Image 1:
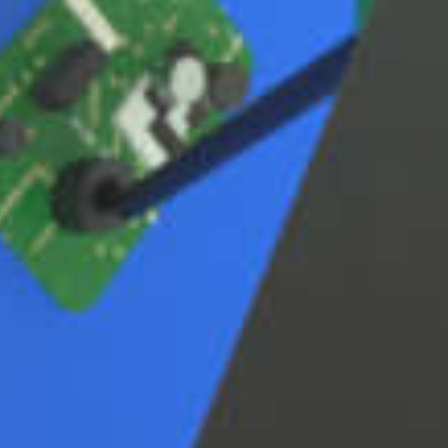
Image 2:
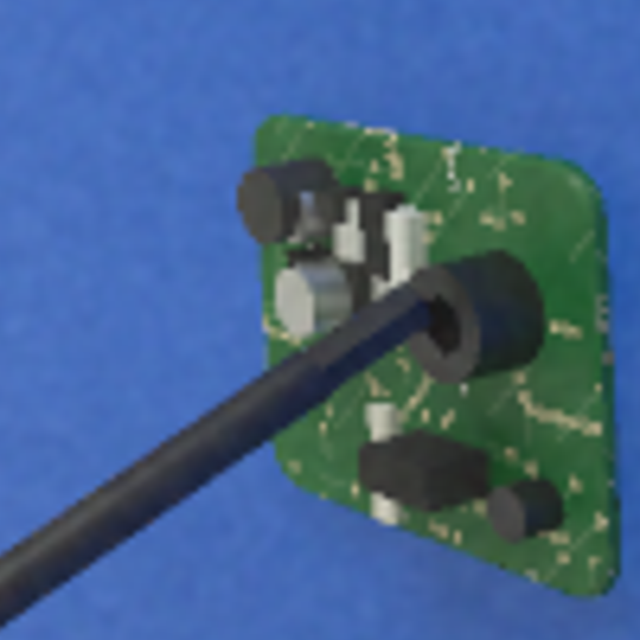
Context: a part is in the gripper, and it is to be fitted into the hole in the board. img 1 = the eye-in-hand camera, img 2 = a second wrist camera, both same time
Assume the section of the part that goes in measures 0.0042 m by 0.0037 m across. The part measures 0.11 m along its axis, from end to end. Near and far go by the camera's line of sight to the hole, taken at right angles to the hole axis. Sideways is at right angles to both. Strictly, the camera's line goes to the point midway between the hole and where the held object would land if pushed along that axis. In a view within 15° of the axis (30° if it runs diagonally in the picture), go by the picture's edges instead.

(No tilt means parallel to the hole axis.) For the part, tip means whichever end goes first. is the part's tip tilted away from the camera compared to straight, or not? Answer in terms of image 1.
yes

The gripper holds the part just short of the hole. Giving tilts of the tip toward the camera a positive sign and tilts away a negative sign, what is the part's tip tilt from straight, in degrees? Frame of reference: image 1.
-16°

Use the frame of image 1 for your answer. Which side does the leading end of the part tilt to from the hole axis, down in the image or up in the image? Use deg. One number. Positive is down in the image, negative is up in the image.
13

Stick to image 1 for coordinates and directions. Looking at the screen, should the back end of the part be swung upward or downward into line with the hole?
downward

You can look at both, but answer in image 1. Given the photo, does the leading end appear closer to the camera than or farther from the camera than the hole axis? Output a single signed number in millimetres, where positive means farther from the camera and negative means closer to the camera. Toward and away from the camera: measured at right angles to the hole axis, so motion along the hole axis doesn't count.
2
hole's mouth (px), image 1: [108, 195]
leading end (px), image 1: [127, 206]
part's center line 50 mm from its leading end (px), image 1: [313, 84]
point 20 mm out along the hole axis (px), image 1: [210, 194]
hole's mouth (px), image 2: [439, 324]
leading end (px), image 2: [414, 303]
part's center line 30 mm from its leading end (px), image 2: [97, 524]
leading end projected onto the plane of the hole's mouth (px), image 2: [437, 298]
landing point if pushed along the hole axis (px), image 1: [117, 206]
